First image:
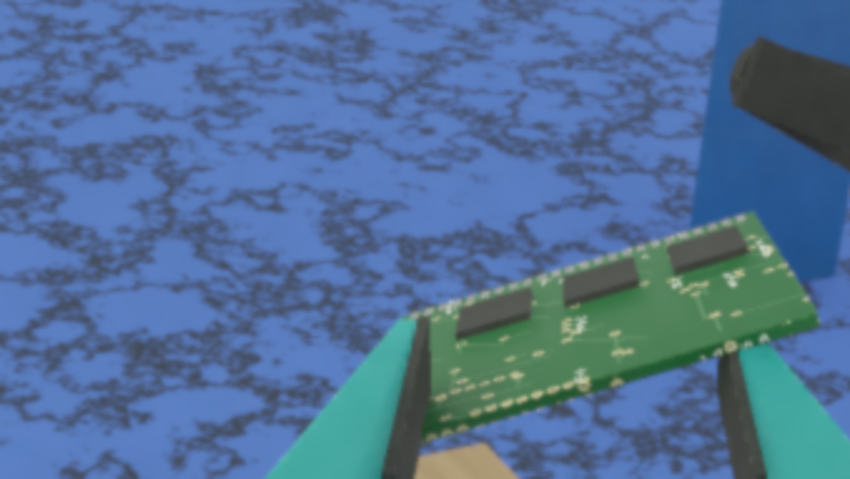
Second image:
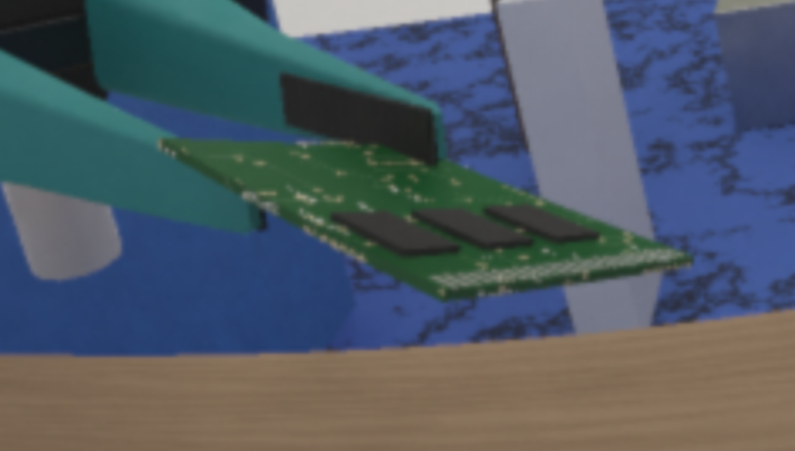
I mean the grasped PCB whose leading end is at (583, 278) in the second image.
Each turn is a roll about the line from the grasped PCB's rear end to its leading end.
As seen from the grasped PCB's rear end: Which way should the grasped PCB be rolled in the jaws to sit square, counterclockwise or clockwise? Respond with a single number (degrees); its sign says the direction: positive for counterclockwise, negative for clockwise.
-17
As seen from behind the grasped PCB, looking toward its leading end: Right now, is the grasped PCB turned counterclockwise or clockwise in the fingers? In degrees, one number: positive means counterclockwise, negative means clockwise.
17
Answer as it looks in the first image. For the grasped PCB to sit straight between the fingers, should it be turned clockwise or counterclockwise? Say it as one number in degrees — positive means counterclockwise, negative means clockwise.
-17
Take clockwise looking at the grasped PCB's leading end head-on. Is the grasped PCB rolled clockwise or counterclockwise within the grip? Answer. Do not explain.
clockwise
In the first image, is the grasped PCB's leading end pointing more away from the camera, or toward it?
away
